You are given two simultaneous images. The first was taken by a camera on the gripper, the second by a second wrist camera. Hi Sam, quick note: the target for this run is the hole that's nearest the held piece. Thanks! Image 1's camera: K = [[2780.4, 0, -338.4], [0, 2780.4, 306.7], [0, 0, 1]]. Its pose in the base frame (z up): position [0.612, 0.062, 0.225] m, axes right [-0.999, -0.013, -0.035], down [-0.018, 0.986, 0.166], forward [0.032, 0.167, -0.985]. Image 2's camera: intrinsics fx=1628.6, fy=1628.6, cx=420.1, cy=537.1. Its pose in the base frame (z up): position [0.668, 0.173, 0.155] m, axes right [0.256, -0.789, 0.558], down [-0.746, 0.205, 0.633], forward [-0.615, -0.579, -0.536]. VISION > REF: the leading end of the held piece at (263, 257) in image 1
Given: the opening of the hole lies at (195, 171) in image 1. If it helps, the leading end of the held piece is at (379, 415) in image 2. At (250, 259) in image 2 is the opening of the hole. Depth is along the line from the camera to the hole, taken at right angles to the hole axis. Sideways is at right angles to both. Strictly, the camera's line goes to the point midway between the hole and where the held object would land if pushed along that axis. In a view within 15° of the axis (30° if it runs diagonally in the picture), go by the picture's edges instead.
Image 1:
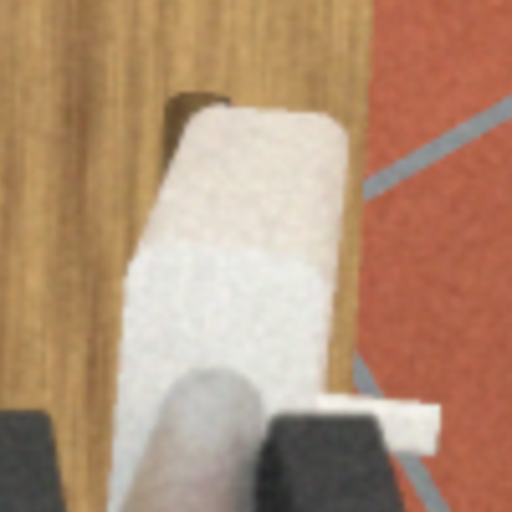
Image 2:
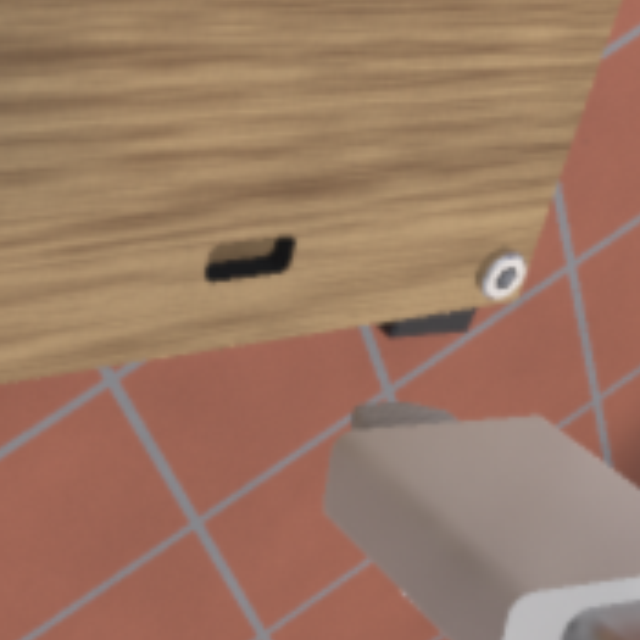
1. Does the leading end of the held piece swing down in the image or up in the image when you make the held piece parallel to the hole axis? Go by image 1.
down
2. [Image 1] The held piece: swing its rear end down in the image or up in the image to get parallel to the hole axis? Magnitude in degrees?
up, 7 deg
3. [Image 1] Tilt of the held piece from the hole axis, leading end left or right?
right
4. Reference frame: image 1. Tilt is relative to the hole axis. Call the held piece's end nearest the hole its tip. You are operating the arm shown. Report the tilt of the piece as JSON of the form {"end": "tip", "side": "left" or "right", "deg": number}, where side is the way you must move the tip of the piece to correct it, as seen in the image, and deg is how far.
{"end": "tip", "side": "left", "deg": 13}
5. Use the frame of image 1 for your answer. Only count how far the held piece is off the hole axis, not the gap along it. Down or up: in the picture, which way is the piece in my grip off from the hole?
down
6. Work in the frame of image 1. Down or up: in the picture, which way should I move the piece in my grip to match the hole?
up
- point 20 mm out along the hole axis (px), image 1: (246, 210)
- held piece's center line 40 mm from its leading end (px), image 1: (204, 495)
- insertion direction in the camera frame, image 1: [0.03, -0.17, 0.99]
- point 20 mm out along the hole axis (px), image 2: (354, 371)
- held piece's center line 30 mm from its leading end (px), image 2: (558, 569)
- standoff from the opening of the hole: 27 mm
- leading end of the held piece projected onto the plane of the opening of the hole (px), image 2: (236, 259)
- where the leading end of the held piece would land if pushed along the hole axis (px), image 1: (192, 197)
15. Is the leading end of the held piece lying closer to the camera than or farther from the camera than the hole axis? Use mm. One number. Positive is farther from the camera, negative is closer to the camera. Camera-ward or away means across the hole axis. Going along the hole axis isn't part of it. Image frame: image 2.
-1
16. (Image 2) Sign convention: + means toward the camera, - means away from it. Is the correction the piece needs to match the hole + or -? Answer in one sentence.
The correction is -.
